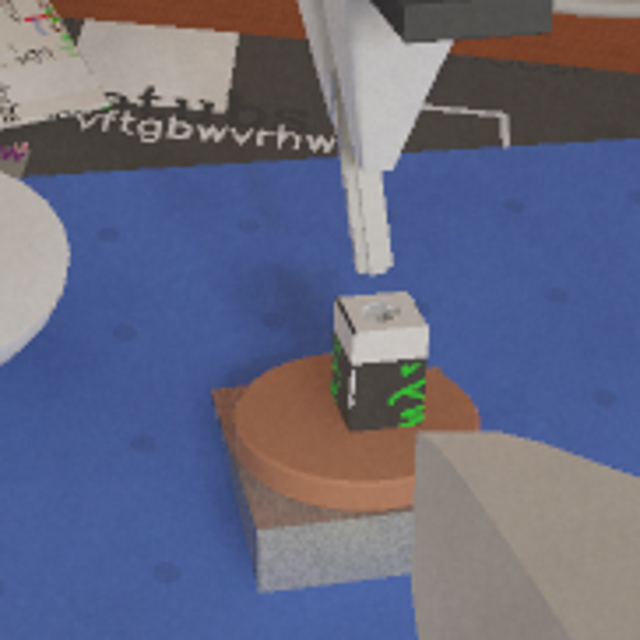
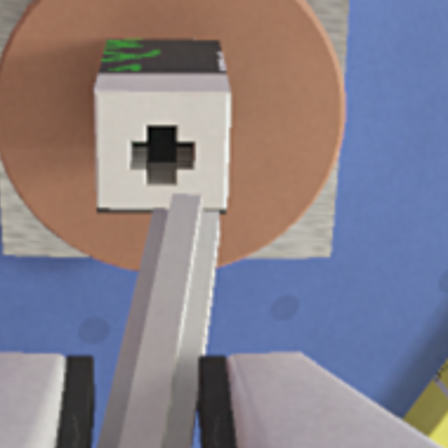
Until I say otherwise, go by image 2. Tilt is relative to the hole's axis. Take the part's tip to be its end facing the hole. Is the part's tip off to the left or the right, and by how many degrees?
The right, 7°
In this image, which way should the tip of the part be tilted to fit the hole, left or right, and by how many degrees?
Left, 7 degrees
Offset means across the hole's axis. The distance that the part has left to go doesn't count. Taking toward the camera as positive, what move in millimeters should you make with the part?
2.8 mm
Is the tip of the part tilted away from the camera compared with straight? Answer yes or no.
no
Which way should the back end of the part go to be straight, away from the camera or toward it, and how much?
Toward the camera, 8 degrees.
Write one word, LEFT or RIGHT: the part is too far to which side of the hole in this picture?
RIGHT
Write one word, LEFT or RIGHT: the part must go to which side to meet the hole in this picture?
LEFT
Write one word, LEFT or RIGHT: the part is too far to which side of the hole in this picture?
RIGHT
